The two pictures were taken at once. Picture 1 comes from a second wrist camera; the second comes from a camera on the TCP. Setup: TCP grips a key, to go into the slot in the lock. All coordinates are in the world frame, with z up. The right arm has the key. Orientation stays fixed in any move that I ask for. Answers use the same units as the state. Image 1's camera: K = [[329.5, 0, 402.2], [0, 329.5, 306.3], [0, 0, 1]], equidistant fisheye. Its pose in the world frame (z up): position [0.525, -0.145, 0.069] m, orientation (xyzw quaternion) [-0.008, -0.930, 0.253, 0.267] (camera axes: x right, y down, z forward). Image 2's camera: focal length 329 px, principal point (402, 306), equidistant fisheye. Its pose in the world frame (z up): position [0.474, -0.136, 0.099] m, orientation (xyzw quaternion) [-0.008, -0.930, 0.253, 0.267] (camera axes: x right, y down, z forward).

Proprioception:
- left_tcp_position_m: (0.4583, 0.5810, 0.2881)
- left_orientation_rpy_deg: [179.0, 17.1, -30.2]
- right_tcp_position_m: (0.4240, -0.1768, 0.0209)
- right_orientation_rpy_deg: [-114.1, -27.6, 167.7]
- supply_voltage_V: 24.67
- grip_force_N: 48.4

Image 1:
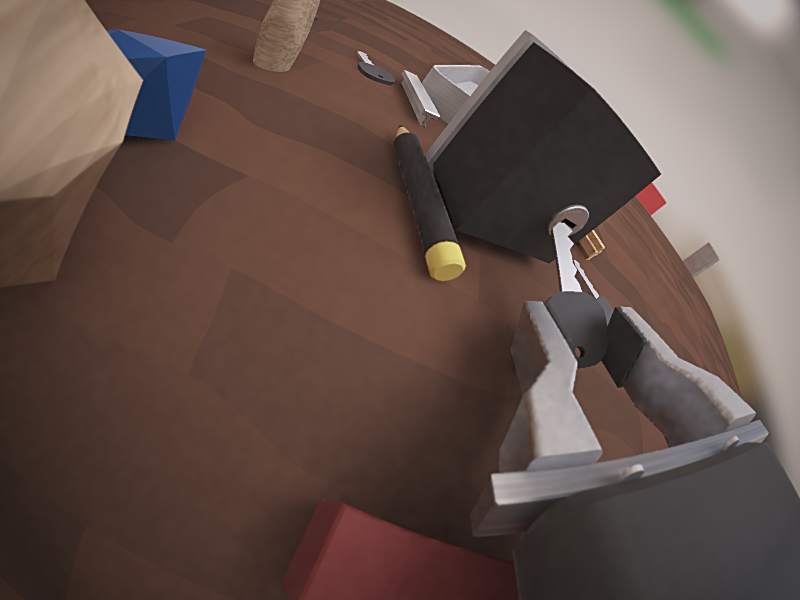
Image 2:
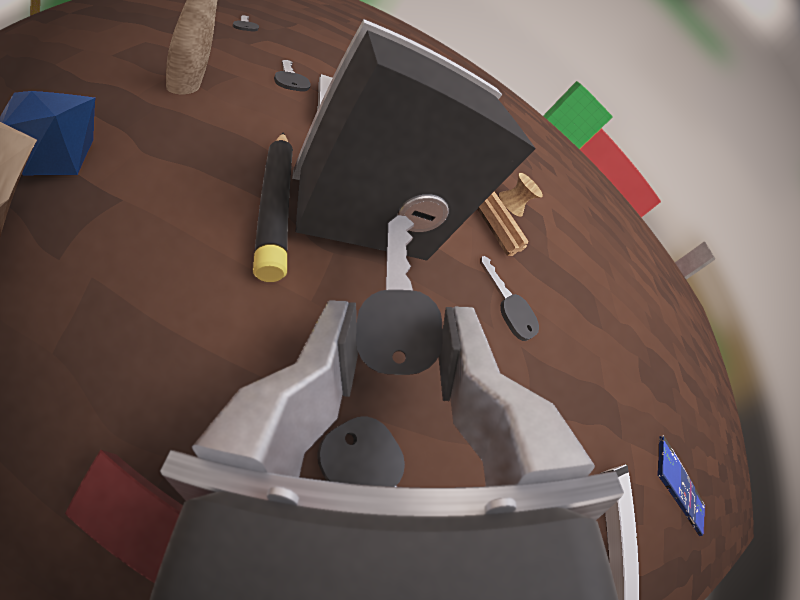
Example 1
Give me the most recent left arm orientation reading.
[179.0, 17.1, -30.2]
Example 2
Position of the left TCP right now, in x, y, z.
(0.4583, 0.5810, 0.2881)
